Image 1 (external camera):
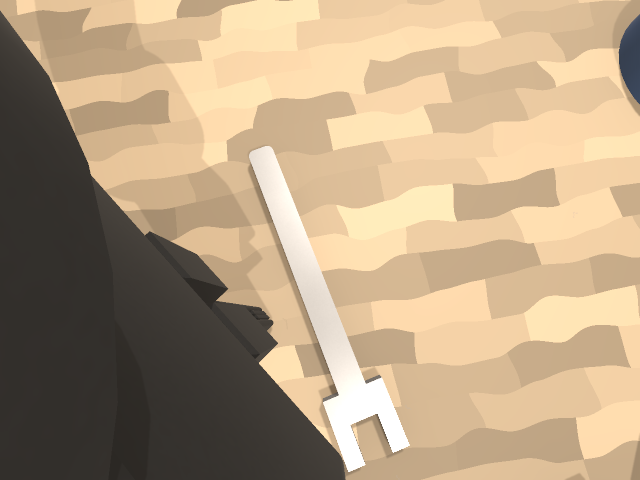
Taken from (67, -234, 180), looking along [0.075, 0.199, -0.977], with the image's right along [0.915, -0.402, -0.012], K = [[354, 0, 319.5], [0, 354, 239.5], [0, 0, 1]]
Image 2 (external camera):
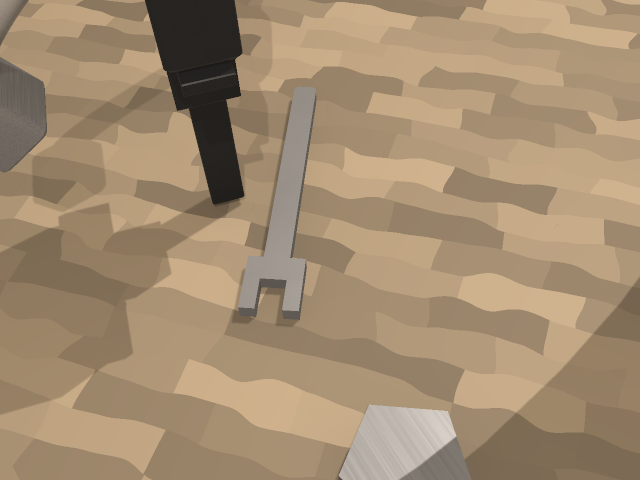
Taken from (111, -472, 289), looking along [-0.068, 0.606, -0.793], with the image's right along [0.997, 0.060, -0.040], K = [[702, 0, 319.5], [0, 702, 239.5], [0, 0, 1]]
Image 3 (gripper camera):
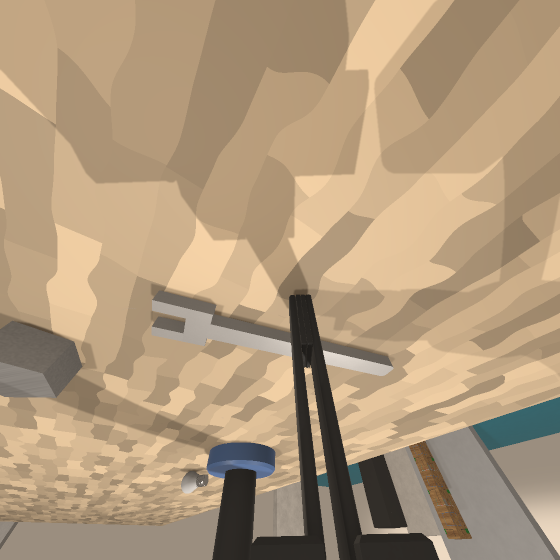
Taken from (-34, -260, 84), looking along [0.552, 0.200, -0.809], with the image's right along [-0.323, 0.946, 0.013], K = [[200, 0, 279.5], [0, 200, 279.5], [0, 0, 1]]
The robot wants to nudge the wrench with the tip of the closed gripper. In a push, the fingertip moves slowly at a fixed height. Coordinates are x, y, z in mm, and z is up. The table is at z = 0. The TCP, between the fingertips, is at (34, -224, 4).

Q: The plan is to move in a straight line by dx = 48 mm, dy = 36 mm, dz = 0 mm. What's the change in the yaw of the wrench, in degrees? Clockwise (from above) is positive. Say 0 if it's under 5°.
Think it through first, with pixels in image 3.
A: The push goes from (299, 306) to (321, 364).
In image 3, it goes mostly down.
The center of mass is at (276, 341).
The push's line passes right of the center of mass.
Pushing down, right of the center of mass, turns it clockwise.
Answer: 18
